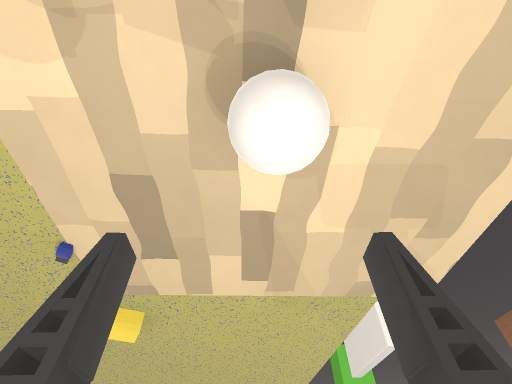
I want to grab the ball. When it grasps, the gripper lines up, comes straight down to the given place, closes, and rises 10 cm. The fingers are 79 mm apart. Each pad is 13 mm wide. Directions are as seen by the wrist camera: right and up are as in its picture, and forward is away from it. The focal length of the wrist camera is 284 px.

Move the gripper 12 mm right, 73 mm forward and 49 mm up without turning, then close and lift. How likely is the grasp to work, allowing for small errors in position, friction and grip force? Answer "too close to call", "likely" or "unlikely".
too close to call

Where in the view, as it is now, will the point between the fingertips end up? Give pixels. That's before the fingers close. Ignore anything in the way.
(272, 139)

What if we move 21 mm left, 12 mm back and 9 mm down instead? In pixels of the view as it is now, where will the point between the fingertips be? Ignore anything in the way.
(179, 281)

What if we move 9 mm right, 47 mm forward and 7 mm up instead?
(270, 214)

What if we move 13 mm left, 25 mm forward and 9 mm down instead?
(221, 255)
